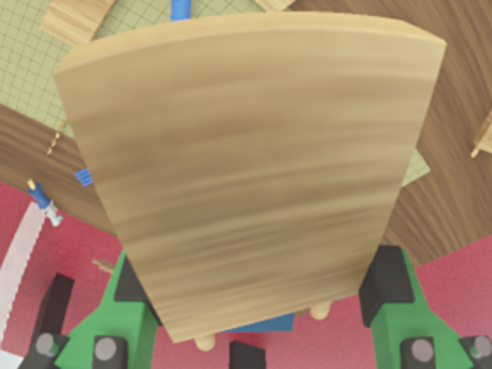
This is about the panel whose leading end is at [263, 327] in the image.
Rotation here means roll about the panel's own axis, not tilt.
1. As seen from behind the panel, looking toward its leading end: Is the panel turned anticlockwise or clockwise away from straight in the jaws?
Anticlockwise

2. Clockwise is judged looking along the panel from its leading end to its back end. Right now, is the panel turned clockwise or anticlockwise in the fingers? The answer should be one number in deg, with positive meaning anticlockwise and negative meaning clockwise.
-17

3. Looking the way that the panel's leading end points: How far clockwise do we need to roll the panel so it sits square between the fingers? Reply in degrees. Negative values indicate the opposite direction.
17
